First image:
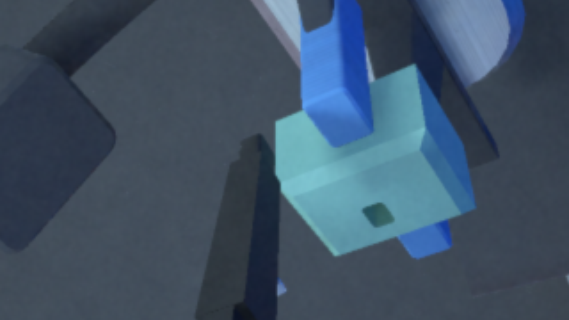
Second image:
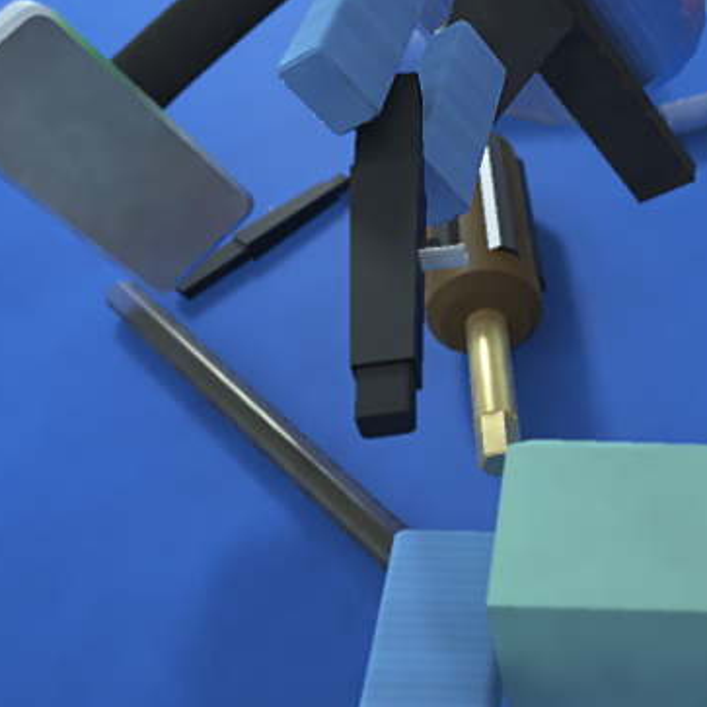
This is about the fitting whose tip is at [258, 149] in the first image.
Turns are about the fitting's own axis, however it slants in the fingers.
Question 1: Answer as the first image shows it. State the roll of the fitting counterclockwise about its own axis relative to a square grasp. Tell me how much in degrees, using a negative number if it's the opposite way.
30

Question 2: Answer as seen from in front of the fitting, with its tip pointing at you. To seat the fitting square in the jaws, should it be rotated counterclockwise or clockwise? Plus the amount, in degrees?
counterclockwise, 30°

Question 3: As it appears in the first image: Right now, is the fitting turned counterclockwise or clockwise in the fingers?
counterclockwise

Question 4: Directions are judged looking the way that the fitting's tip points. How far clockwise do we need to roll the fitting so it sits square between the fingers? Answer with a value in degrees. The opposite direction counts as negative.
30
